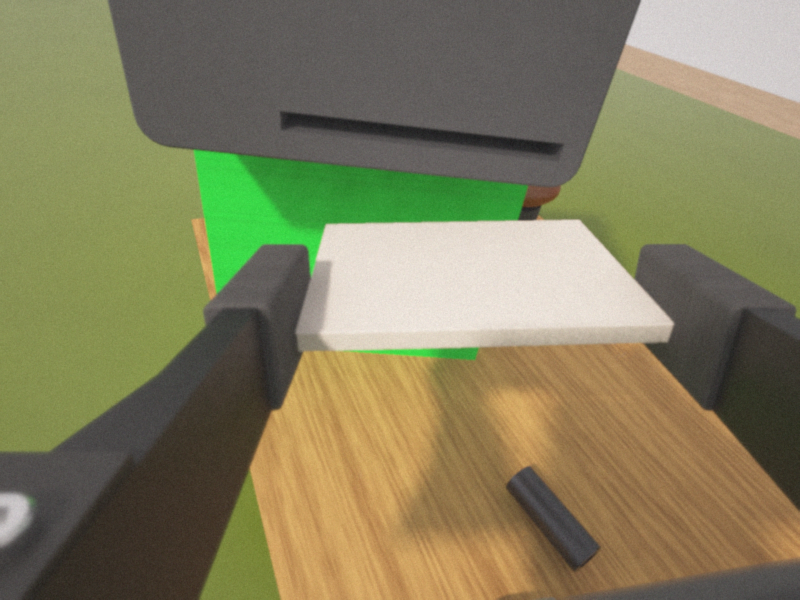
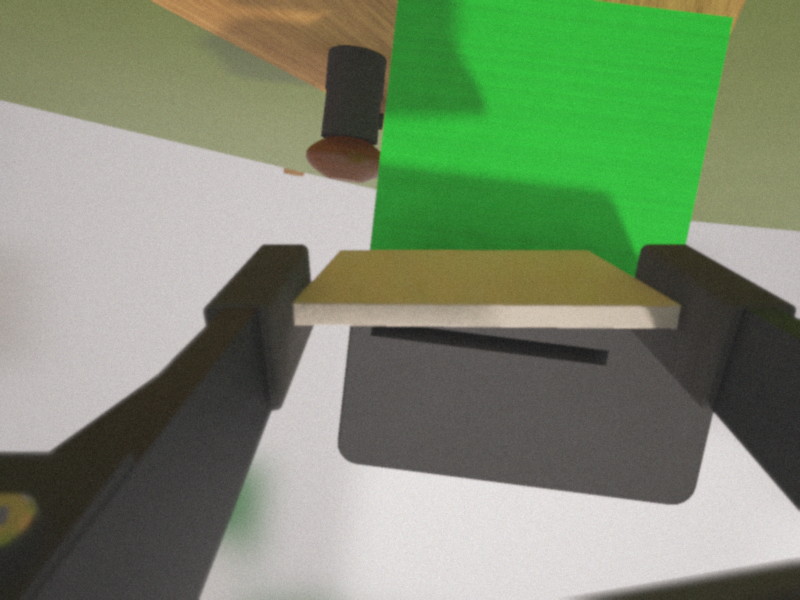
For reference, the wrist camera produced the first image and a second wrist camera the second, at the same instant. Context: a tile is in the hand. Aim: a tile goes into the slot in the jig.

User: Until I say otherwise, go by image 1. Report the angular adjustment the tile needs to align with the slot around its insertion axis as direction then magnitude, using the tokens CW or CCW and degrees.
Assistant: CW 7
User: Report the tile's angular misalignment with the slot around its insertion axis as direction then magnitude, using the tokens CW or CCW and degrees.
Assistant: CCW 7
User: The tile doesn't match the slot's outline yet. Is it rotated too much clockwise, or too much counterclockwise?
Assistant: It's rotated too much counterclockwise.
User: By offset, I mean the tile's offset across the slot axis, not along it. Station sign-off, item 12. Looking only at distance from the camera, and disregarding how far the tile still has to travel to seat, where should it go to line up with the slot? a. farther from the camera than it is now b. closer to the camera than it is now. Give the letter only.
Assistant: b
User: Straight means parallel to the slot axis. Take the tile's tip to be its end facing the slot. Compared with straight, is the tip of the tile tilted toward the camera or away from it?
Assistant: The tip is tilted 8° away from the camera.
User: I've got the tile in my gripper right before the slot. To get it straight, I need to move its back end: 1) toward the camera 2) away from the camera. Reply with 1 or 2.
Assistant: 2
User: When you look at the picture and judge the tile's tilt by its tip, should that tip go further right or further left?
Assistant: The tip should go further right.
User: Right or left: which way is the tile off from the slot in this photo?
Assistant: It's off to the right.
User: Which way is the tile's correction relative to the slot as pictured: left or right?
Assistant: Left
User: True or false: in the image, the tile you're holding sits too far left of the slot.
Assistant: False
